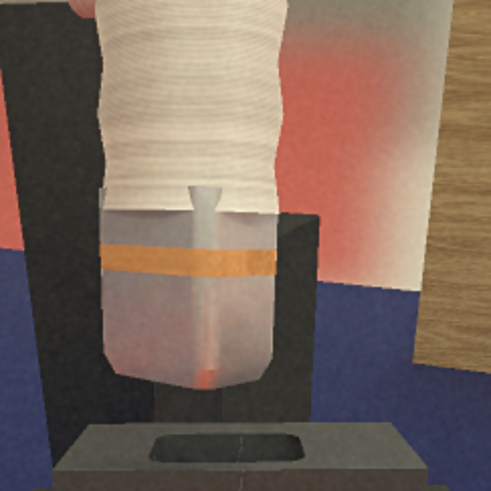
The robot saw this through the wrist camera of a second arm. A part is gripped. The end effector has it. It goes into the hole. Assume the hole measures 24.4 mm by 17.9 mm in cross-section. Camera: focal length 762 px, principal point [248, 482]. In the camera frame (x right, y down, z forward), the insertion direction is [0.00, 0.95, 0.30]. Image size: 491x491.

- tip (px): [187, 374]
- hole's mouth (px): [227, 447]
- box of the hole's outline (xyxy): [145, 433, 307, 462]
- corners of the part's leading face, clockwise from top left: [107, 371], [173, 361], [267, 377], [204, 390]
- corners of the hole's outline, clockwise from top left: [157, 434], [298, 433], [307, 461], [145, 462]
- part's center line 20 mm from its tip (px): [187, 242]
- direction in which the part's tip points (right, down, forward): [-0.03, 0.95, 0.31]
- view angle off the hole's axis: 75°
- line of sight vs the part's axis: 80°
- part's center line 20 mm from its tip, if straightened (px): [183, 242]

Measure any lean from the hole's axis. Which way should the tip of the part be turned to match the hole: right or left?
Right

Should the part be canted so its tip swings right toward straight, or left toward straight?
Right

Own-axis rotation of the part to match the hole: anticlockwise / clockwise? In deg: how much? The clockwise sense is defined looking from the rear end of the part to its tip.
anticlockwise, 39°
